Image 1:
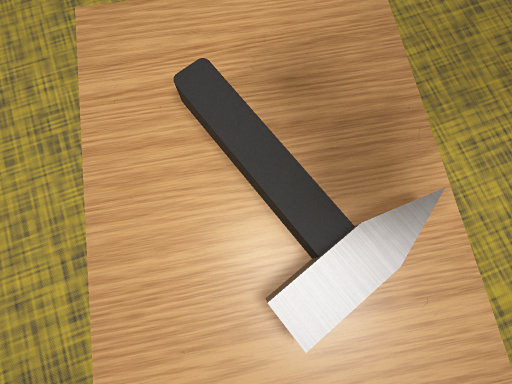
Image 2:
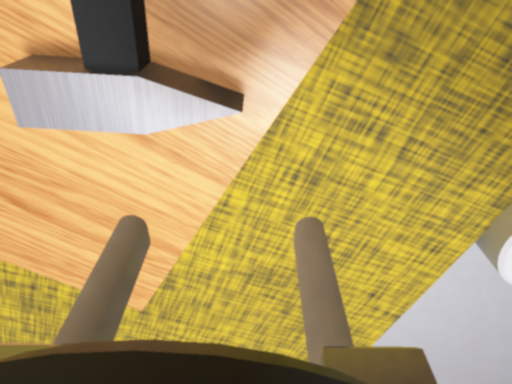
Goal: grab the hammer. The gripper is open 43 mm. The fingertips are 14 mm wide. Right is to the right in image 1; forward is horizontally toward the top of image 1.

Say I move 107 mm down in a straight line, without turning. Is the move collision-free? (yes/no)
no
